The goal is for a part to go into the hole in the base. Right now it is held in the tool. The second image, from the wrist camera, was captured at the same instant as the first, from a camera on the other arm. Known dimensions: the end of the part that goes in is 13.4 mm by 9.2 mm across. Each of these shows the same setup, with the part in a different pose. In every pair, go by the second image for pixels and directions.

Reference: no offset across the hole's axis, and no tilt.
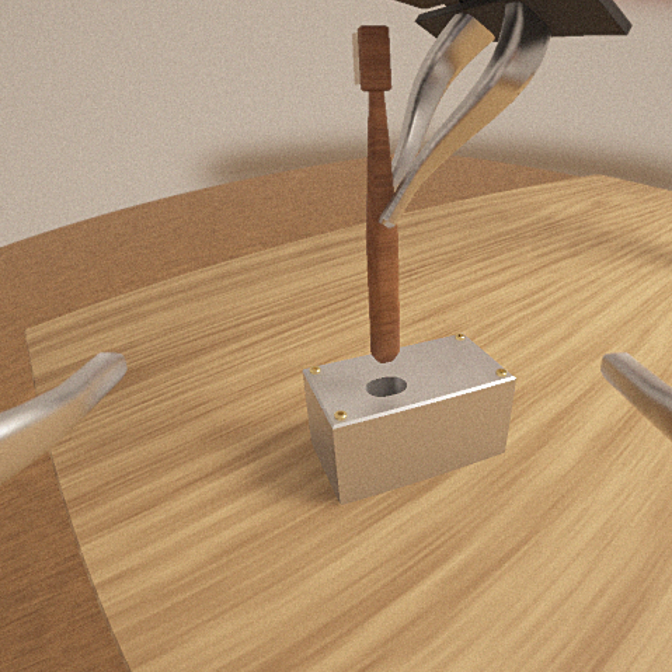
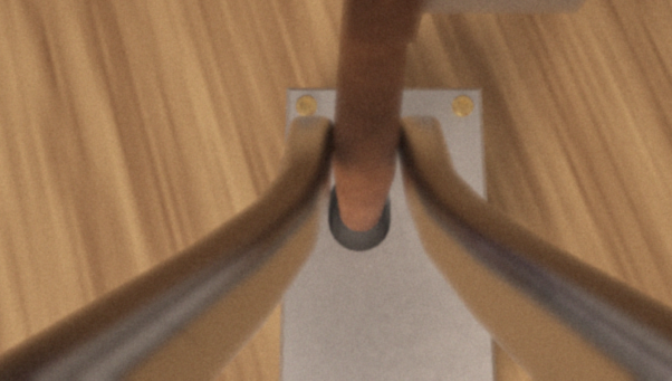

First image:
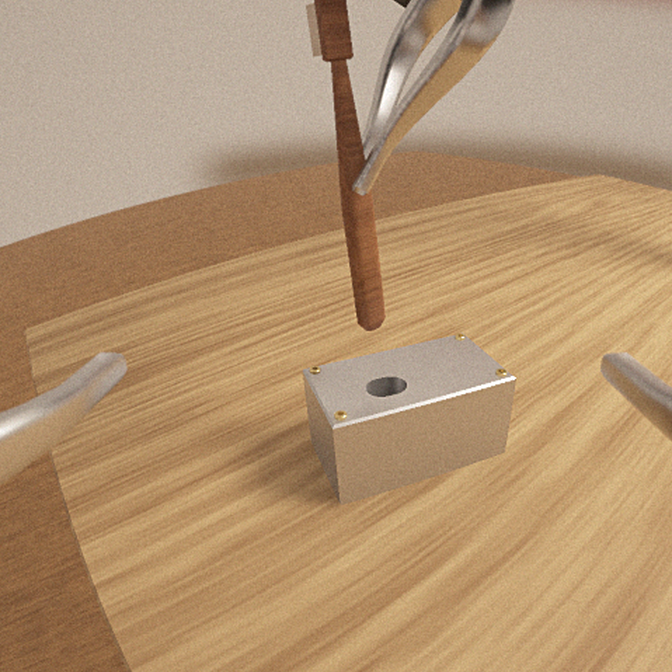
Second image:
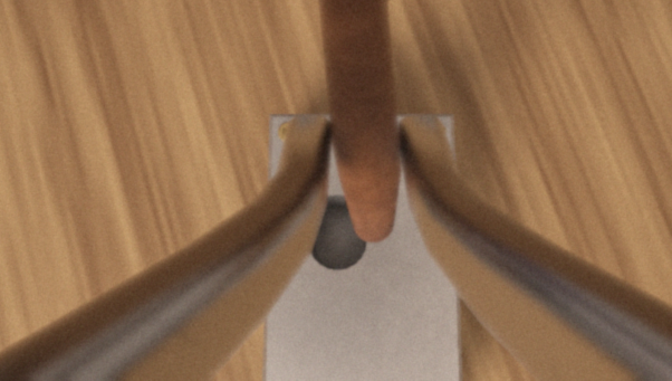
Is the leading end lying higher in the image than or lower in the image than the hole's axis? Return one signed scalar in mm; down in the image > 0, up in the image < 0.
-2.7
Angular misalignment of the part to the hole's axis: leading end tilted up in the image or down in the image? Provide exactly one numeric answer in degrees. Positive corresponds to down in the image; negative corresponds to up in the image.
+5
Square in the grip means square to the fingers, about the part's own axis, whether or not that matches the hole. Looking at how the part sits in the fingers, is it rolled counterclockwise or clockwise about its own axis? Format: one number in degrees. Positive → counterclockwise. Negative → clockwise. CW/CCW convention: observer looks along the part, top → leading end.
+11
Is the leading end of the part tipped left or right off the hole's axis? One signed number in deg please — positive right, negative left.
+2
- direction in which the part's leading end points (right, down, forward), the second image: [0.04, 0.30, 0.95]

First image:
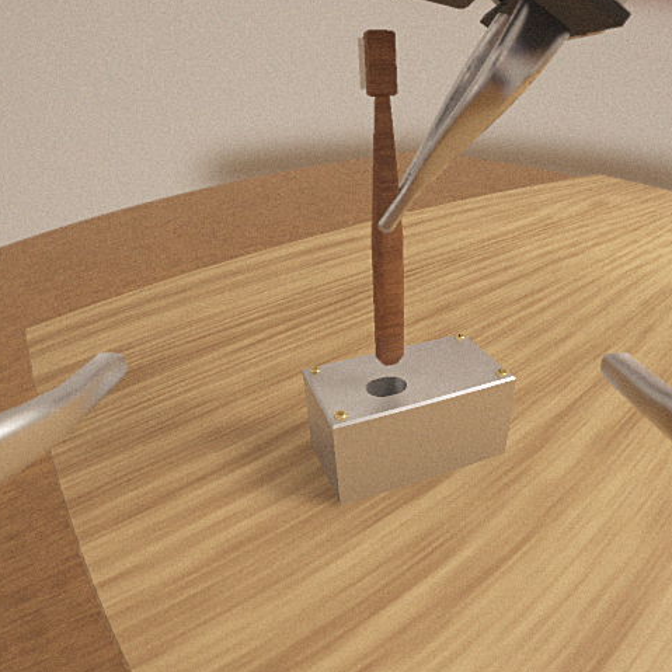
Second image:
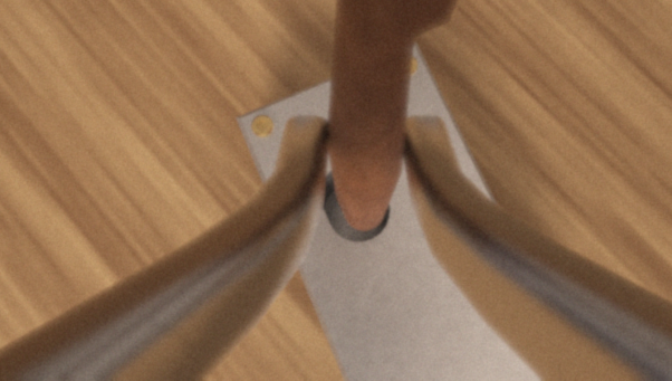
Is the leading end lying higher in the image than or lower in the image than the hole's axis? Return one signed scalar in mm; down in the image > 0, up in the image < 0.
+2.0
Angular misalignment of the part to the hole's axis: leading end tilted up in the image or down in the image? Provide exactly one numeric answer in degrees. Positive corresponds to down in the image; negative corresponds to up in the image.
0
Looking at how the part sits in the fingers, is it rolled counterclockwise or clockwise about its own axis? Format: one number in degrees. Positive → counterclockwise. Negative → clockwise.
+24
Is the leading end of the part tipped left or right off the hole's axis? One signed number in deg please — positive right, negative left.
0
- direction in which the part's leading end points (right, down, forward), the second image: [0.00, 0.26, 0.97]

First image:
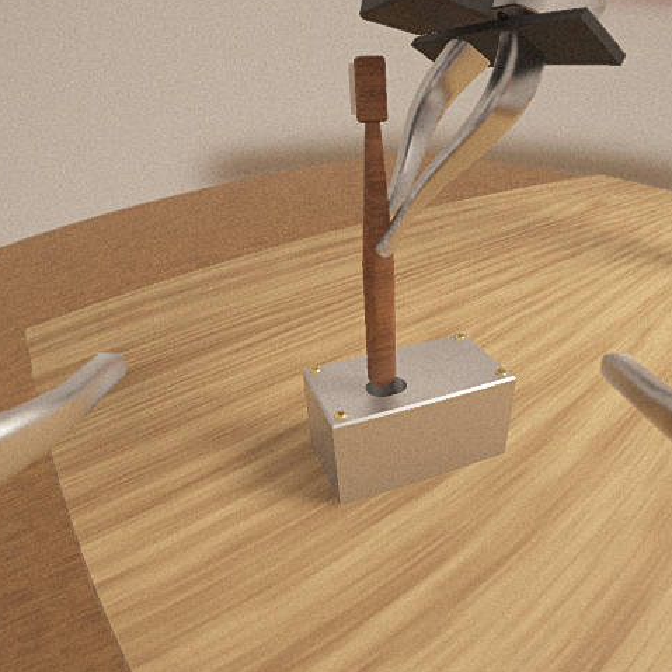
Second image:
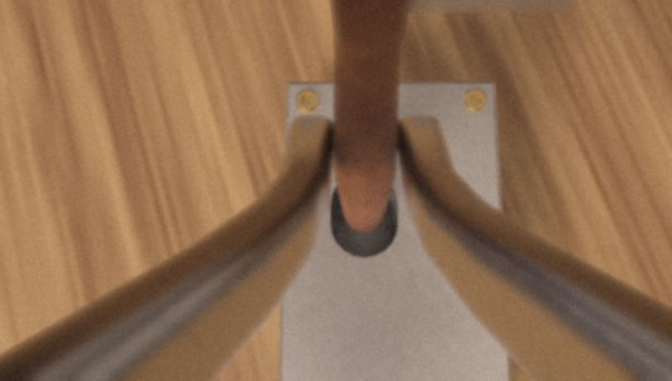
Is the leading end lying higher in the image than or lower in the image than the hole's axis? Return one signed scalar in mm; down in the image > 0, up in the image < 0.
-2.0
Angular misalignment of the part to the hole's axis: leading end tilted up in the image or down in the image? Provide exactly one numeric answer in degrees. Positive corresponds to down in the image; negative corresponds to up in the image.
0
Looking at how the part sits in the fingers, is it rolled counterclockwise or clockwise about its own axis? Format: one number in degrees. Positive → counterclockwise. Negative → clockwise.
0
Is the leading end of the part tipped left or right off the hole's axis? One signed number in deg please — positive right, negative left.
0
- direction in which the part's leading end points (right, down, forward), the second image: [0.01, 0.26, 0.97]

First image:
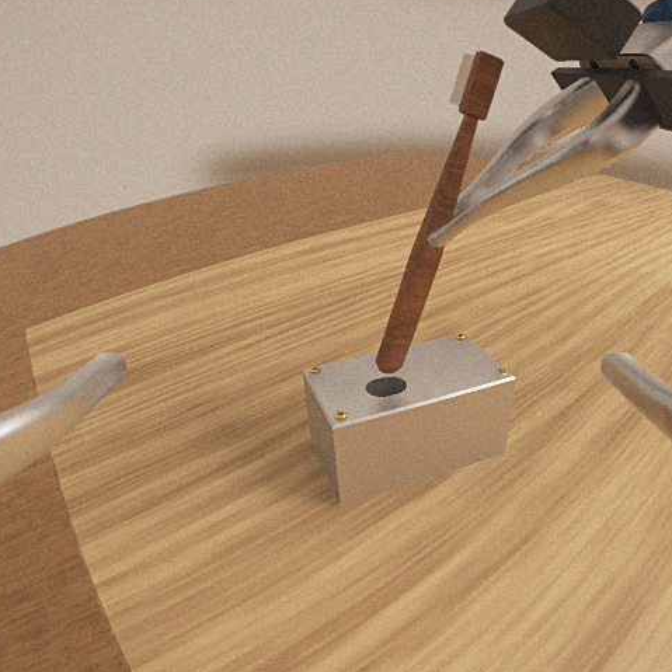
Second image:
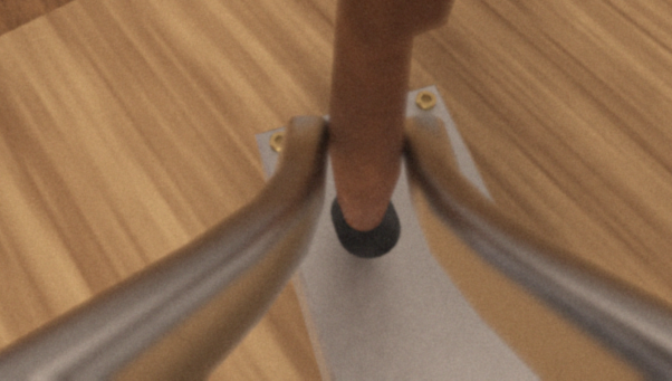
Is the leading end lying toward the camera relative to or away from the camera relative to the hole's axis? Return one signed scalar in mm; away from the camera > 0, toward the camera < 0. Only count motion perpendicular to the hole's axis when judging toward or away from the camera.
-0.4
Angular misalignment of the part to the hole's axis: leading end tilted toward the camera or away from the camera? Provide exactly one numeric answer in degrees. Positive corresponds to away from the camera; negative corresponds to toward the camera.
+18
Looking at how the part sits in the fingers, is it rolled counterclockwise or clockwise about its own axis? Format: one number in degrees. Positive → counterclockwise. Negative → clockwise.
+22
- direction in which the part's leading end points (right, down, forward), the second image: [0.00, 0.26, 0.97]
